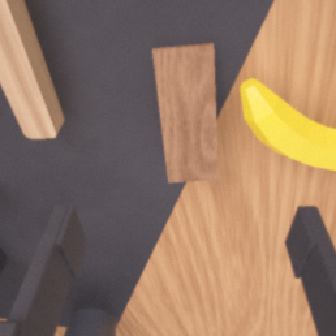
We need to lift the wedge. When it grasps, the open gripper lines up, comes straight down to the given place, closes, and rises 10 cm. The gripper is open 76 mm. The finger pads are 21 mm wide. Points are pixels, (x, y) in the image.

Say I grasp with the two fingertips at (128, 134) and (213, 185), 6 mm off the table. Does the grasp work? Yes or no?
No
